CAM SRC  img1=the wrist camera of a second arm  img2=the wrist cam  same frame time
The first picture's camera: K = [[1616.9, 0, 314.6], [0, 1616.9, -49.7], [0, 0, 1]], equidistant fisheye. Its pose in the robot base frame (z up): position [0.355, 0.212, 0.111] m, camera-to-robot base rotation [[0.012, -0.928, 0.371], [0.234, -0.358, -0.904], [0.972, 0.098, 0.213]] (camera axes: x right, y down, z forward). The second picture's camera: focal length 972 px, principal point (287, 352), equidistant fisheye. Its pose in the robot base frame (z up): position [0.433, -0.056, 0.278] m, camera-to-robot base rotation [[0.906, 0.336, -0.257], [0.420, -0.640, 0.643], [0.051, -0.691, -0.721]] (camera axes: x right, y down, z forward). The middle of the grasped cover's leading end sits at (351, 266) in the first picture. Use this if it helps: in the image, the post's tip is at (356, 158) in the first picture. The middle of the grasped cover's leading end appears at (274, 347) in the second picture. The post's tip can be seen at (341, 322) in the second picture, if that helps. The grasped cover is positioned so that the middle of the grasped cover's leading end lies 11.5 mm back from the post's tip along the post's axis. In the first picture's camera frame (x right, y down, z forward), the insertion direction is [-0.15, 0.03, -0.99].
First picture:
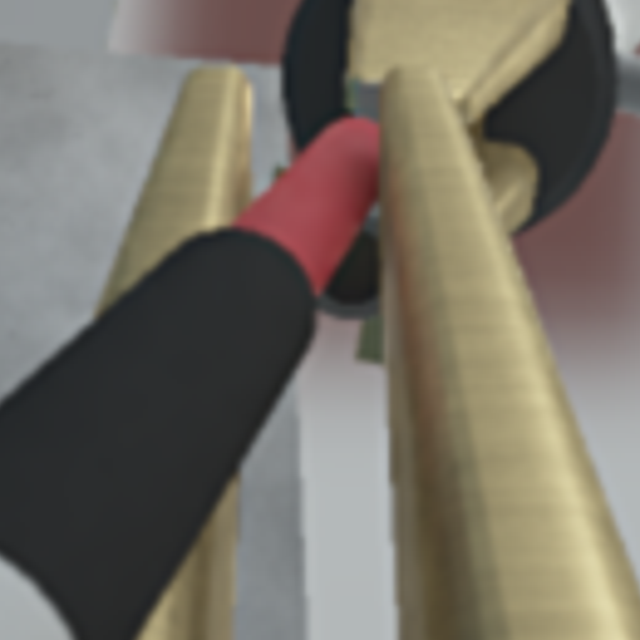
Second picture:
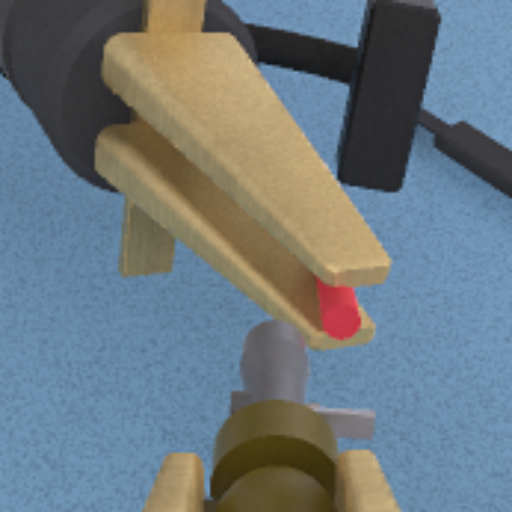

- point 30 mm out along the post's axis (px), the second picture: (355, 395)
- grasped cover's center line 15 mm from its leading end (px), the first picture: (362, 236)
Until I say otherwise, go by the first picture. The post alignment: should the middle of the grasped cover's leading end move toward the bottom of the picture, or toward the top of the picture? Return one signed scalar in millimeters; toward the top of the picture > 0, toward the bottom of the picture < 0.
13.0
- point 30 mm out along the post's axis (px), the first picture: (391, 114)
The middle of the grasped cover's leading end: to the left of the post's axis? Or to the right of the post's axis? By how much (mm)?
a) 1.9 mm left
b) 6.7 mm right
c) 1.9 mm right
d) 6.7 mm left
a
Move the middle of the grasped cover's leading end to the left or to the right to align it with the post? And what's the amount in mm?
1.9 mm right
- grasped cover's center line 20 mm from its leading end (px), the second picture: (275, 405)
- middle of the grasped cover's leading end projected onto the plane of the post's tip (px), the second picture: (273, 322)
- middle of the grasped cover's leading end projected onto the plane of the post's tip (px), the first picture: (335, 294)
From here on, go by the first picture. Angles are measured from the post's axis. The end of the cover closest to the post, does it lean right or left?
It leans right.
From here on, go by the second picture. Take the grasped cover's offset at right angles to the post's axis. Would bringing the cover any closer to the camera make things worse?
Yes
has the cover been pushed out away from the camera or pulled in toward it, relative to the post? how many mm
pulled in toward the camera, 1.6 mm
